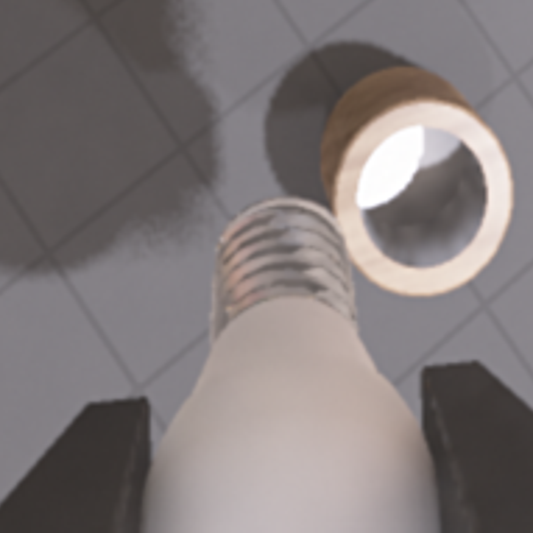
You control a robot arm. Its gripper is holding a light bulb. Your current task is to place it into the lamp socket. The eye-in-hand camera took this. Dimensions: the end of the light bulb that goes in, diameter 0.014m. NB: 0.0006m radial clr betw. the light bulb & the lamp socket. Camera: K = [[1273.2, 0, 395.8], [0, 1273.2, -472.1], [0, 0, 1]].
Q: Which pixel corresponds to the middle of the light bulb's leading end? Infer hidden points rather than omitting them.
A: (281, 252)

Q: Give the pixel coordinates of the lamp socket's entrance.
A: (424, 197)

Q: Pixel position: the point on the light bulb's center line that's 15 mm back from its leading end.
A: (285, 373)

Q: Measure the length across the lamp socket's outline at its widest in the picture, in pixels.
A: 142

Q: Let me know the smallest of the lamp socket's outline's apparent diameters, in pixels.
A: 128

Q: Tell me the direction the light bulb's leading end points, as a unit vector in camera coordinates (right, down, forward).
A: [-0.11, -0.18, 0.98]

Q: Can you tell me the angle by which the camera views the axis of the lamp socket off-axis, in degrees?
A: 19

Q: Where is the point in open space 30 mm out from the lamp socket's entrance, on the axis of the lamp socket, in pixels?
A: (477, 302)

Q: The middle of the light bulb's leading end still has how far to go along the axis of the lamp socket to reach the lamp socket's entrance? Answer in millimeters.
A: 14.7 mm

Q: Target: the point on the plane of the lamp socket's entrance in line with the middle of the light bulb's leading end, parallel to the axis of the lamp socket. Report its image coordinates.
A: (274, 204)

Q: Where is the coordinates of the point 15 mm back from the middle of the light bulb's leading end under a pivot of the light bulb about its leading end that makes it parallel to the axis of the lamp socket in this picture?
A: (291, 313)

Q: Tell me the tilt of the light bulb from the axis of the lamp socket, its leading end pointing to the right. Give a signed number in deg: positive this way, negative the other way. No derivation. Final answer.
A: 8

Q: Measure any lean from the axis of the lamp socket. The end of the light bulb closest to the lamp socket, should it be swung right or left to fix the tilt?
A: It should be swung left.

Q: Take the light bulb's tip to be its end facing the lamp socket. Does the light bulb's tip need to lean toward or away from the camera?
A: It needs to lean away from the camera.

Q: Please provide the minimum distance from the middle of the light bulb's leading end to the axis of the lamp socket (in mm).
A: 17.3
